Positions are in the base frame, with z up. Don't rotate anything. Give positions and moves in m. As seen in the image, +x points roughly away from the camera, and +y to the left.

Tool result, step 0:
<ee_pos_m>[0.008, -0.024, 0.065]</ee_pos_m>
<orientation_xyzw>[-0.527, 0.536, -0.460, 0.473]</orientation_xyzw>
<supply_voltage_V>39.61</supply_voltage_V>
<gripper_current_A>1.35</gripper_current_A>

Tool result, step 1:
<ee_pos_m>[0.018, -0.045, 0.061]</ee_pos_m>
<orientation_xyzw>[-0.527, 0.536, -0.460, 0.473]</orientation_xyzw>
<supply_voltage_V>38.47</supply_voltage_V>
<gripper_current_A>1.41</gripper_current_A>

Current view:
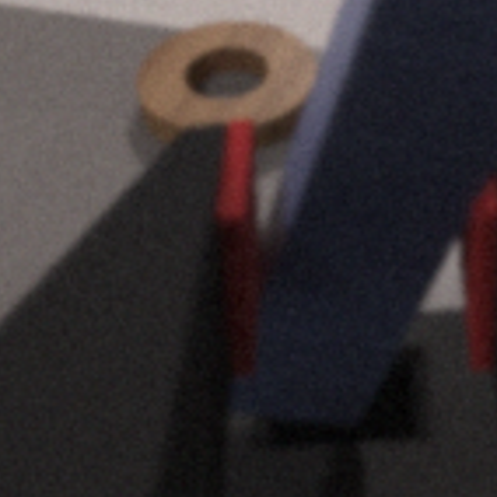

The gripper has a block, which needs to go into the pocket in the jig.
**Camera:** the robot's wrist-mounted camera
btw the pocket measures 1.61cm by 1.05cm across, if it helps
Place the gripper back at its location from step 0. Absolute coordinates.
[0.008, -0.024, 0.065]
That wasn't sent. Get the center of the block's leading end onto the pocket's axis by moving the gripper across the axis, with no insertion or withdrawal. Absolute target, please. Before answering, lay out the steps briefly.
Now at [0.018, -0.045, 0.061]
Move by [0.000, -0.005, 0.000]
x: 0.018 + 0.000 = 0.018
y: -0.045 - 0.005 = -0.050
z: 0.061 + 0.000 = 0.061
Answer: [0.018, -0.050, 0.061]
